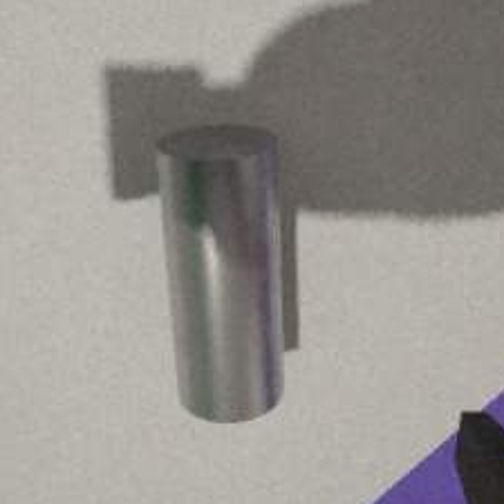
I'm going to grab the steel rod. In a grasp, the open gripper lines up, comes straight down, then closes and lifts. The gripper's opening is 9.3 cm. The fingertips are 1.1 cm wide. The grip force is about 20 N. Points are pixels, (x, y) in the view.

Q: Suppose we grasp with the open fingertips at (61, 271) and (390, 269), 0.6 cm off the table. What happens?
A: It's held firmly, and lifts cleanly.
